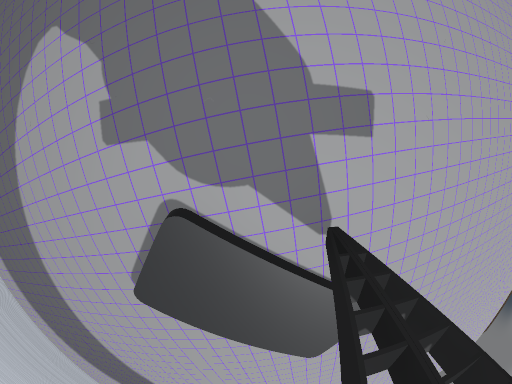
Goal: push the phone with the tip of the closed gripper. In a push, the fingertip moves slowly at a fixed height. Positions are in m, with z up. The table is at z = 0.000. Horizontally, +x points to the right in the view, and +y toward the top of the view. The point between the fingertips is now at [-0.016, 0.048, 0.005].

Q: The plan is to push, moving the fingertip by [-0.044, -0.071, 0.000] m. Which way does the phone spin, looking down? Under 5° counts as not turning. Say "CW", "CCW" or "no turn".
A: no turn

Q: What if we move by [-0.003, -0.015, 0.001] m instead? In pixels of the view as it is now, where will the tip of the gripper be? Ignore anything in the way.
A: [322, 258]

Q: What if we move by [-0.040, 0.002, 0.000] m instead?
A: [257, 234]

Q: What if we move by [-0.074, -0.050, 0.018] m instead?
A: [200, 325]

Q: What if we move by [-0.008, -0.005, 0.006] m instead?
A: [319, 249]

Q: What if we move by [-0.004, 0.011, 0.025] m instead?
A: [345, 244]
